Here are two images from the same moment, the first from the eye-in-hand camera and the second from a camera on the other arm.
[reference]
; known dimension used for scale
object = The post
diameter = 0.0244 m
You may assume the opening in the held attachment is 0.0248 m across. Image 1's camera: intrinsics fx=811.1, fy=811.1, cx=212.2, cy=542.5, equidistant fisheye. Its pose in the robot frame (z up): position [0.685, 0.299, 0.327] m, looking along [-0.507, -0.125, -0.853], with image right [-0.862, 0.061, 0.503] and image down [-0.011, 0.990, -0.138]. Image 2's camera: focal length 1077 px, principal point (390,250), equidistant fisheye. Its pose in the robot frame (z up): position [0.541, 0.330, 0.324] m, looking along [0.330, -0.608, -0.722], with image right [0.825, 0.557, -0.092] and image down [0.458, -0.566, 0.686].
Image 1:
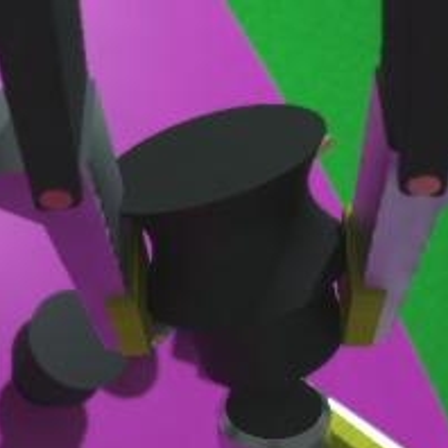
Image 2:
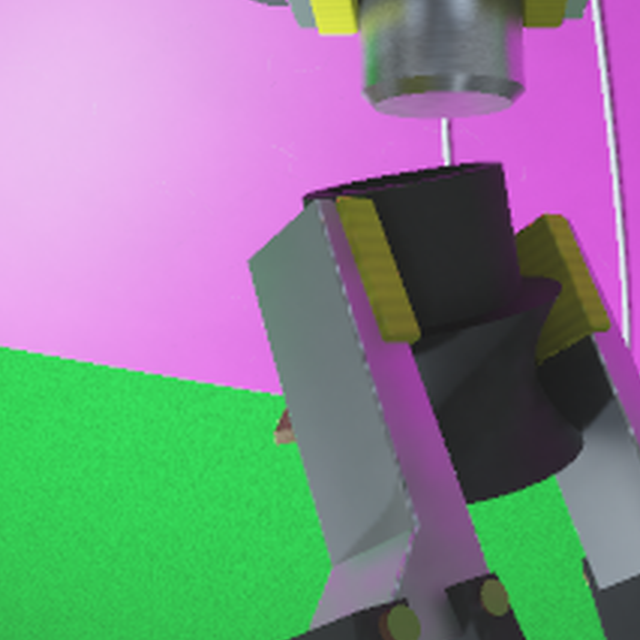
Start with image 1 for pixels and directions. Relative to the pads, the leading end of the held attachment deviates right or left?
Right

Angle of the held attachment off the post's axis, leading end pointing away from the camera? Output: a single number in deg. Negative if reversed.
-1

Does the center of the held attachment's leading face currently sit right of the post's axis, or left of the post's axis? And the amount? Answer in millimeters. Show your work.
Leading end at (271,342), post at (274,405)
Gap along the axis ≈ 9.6 mm
Pushed straight on, it lands at (272,377)
Its miss has a component of 1.5 px left
Scale that way ≈ 4.71 px/mm
Offset = 1.5 / 4.71 = 0.3 mm
So: Left, 0.3 mm

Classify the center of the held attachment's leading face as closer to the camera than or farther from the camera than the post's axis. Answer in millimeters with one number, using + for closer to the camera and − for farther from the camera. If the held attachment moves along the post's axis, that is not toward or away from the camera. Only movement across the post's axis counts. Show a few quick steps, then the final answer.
Image 1: leading end at (271,342), post at (274,405)
Image 2: leading end at (401,178), post at (443,106)
Let g be the gap along the axis, d the offset away from image 1's camera, and s the offset to the right in image 1
s ≈ -0.3 mm
In image 1 it looks 13.1 mm out along the axis: 0.74 g + 0.67 d = 13.1
In image 2 it looks 10.6 mm out along the axis: 0.98 g + 0.13 d - 0.15 s = 10.6
Solving: g = 9.6 mm, d = 9.0 mm
So: -9.0
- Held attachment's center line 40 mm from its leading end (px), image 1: (216,174)
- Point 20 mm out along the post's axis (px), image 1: (273,328)
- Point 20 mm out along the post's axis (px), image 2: (447,242)
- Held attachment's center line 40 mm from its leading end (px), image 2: (444,430)
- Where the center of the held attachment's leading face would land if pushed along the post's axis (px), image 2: (400,115)

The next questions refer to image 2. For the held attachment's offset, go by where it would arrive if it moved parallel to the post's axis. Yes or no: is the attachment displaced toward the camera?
No
